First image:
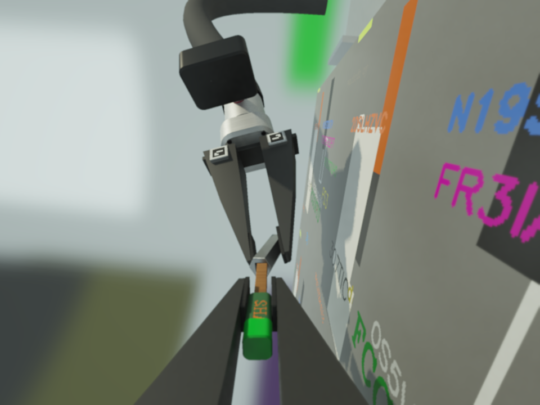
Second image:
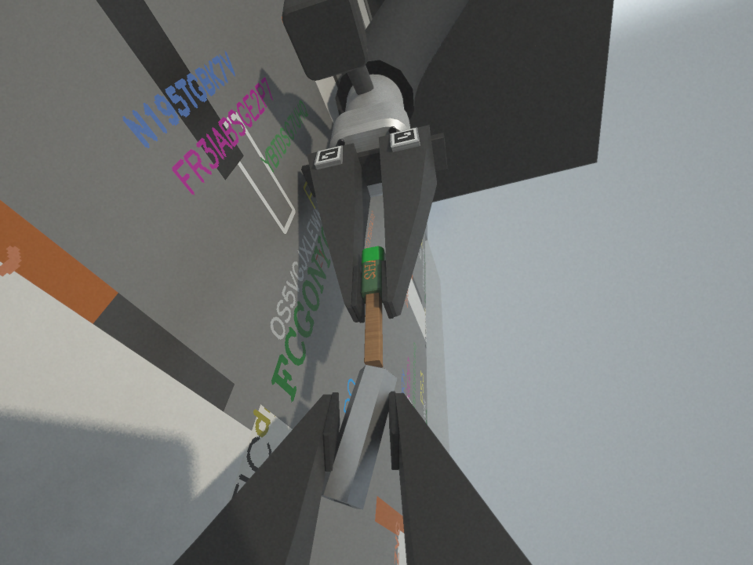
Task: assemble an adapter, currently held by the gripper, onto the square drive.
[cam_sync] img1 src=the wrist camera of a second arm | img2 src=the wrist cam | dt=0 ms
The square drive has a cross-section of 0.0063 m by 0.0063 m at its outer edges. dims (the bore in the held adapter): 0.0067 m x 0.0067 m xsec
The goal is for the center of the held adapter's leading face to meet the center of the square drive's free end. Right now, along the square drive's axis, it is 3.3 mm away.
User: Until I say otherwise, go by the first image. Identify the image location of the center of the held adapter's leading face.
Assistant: (260, 267)
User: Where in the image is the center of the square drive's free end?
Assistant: (262, 267)
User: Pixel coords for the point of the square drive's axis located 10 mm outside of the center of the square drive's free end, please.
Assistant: (262, 260)
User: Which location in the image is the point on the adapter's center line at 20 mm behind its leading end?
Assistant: (269, 254)
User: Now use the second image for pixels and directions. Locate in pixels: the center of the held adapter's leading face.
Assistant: (378, 373)
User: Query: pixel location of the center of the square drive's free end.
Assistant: (373, 364)
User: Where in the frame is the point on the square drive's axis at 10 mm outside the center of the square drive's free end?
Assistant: (373, 388)
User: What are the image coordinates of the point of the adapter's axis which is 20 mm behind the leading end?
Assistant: (363, 425)
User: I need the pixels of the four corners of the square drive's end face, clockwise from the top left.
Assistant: (363, 361), (379, 359), (383, 367), (367, 369)
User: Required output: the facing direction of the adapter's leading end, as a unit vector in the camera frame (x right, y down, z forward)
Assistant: [0.27, -0.77, 0.58]
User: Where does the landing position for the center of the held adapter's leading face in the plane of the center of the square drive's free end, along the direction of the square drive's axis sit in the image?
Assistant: (378, 366)
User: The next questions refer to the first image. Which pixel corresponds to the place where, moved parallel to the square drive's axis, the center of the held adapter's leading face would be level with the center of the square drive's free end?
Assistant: (259, 270)
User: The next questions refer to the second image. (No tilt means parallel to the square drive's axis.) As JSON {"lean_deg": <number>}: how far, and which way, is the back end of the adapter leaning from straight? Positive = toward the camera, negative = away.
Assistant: {"lean_deg": -5}
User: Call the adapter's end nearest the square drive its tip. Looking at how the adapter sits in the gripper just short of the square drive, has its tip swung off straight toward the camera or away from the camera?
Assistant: Its tip has swung 5° toward the camera.
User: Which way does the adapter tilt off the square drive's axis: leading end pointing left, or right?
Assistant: Right
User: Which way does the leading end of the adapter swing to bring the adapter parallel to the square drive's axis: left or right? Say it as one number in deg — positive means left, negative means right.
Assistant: 16
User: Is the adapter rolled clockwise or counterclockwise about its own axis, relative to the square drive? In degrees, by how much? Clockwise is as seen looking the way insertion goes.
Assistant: 6° clockwise
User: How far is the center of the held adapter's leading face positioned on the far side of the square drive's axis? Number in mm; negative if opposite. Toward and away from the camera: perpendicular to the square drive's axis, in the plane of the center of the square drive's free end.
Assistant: 1
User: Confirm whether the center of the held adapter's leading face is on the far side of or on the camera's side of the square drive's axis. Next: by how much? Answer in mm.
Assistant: 1 mm to the far side
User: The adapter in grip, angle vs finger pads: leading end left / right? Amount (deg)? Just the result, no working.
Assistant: 17° right
